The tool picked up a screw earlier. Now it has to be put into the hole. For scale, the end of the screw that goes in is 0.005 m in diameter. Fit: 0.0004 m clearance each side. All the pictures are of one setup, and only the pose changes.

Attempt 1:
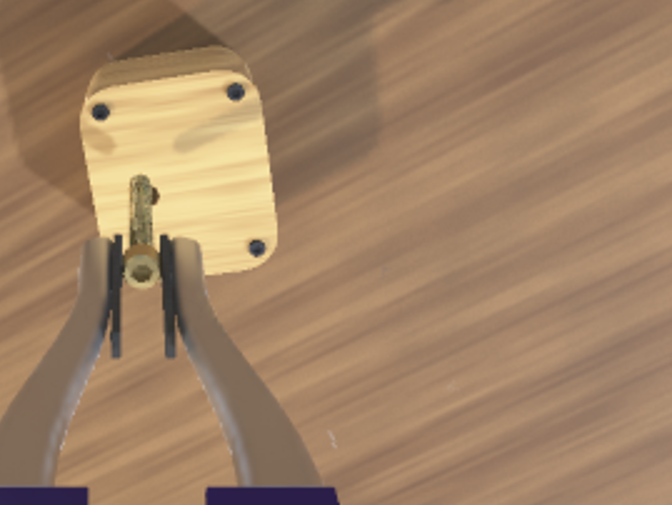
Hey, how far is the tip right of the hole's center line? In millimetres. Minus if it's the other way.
-2
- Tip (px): [139, 183]
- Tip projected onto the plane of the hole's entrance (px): [140, 169]

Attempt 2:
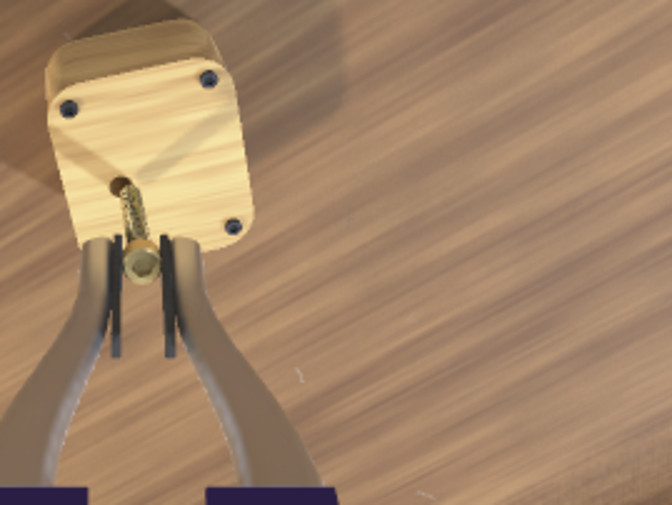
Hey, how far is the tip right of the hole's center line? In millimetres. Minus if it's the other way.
+2
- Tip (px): [130, 194]
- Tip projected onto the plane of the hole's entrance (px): [129, 186]

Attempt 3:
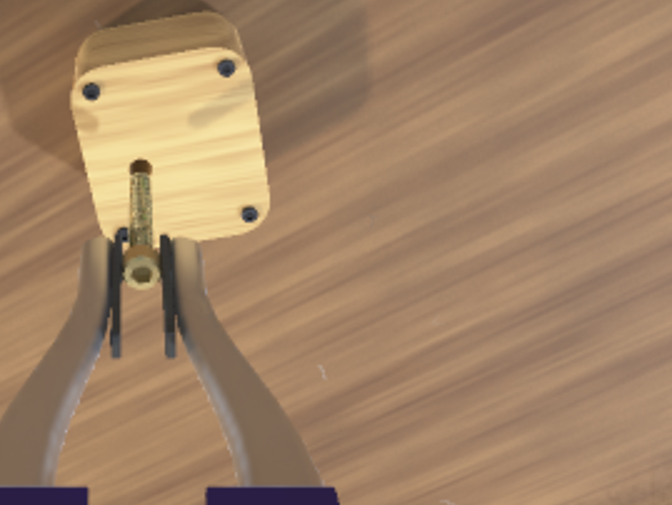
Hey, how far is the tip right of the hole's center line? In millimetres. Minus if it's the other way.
0
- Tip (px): [140, 180]
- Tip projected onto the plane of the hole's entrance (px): [139, 155]

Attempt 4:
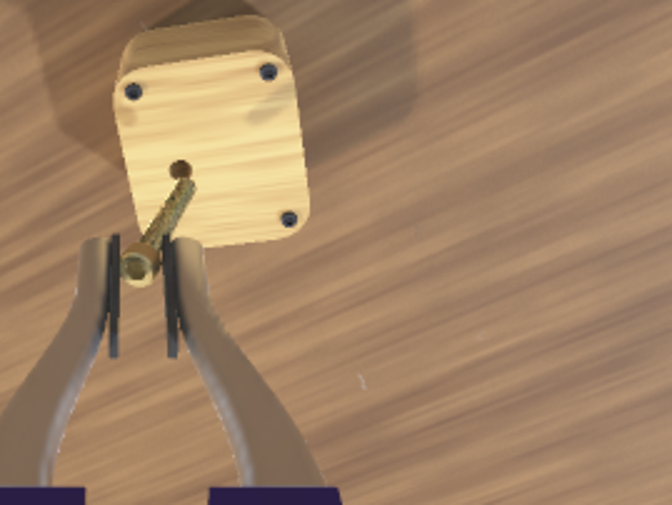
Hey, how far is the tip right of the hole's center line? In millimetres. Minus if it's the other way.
+1
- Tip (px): [186, 186]
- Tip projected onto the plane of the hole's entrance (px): [187, 156]

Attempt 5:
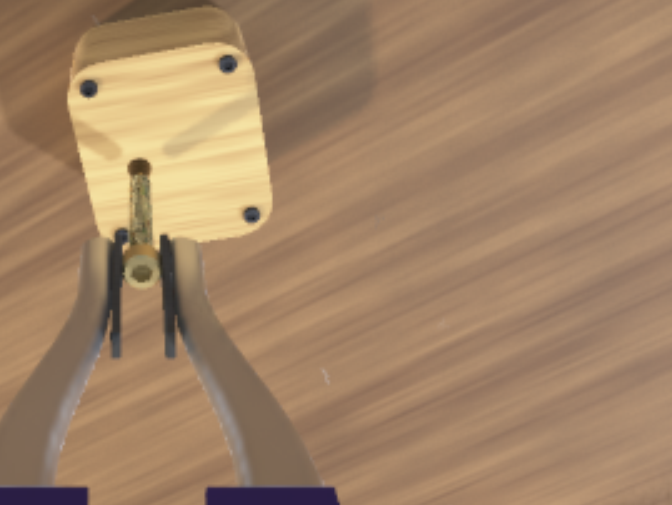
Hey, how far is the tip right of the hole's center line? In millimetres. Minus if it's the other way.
0
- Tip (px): [139, 183]
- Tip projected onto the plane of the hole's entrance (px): [139, 169]

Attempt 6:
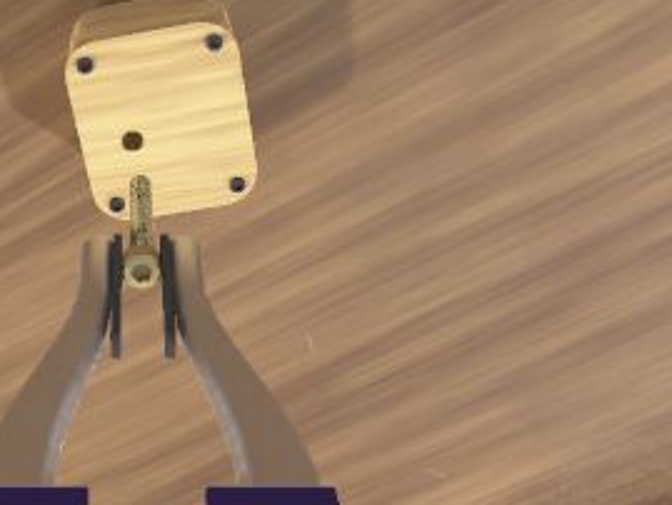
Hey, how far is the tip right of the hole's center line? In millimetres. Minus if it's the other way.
+2
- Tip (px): [140, 183]
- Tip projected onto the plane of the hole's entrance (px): [139, 138]

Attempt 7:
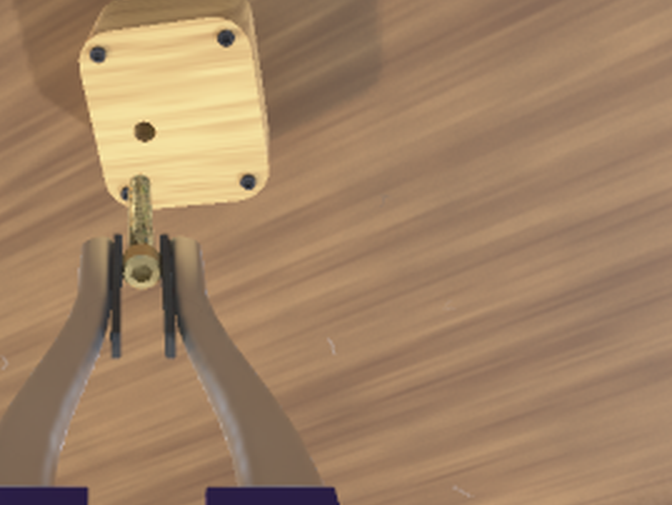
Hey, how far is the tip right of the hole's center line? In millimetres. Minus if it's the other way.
+2
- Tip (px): [139, 183]
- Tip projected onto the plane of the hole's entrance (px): [152, 132]

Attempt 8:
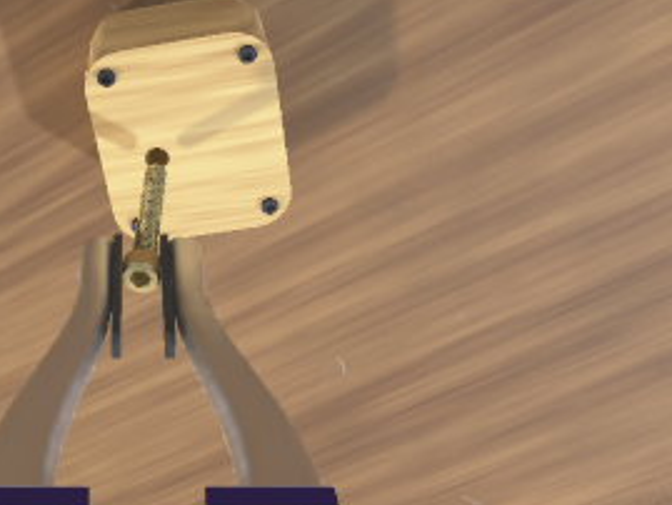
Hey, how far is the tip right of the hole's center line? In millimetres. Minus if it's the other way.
0
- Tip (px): [156, 172]
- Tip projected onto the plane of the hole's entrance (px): [156, 158]
